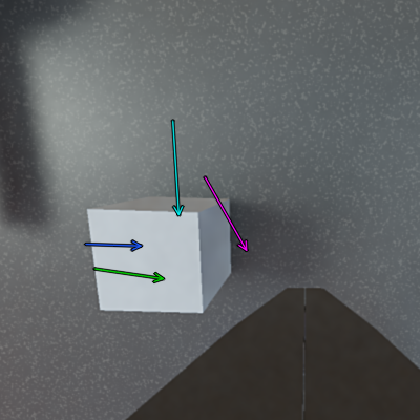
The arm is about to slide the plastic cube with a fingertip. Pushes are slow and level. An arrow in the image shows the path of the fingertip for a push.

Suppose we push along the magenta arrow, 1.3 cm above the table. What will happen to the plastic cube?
It slides, and turns clockwise by about 45° (seen from above).
